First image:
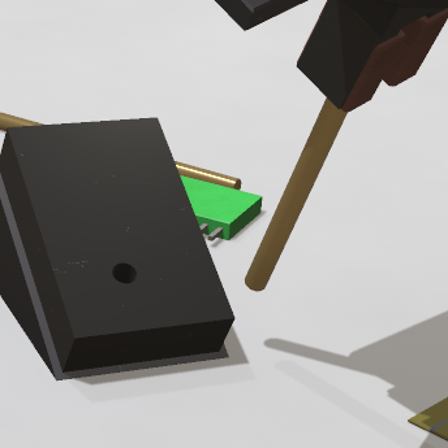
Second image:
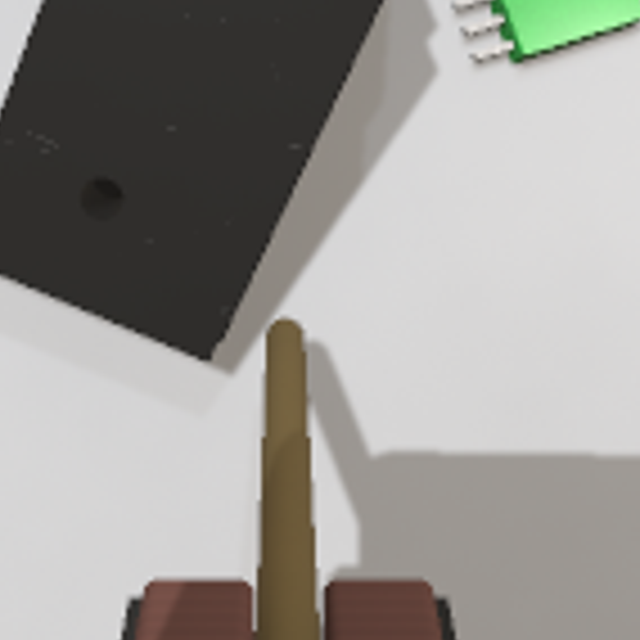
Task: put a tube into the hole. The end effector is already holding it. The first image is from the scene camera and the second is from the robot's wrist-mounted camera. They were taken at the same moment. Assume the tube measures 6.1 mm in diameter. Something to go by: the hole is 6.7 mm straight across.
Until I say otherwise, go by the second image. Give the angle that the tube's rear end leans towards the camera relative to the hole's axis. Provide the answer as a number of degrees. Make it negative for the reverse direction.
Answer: 1

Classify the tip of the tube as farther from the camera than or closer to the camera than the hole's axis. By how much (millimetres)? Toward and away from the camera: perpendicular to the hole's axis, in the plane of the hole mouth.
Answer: farther, 14 mm

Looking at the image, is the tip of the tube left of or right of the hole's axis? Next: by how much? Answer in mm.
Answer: right, 33 mm

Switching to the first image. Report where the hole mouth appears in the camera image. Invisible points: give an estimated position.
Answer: (124, 273)

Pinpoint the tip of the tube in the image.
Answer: (255, 282)

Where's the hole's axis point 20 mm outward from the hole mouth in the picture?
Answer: (142, 226)

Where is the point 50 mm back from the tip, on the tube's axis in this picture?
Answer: (311, 161)

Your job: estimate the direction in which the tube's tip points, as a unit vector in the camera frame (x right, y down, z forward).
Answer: [-0.28, 0.63, 0.72]

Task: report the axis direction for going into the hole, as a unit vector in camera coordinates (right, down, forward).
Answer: [-0.29, 0.62, 0.73]

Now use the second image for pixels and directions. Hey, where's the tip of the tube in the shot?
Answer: (285, 336)

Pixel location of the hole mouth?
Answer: (101, 199)

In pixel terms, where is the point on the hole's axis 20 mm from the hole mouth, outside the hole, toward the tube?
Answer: (80, 236)

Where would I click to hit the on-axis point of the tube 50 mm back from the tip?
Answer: (286, 482)

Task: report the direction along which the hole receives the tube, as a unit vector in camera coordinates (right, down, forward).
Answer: [0.00, -0.34, 0.94]

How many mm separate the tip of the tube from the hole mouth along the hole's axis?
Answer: 1 mm

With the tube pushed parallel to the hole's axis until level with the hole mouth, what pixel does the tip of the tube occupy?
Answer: (285, 333)

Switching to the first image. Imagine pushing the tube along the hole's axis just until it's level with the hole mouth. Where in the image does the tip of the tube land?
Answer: (254, 284)

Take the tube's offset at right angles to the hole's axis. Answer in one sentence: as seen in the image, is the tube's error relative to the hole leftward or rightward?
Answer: Its error is rightward.
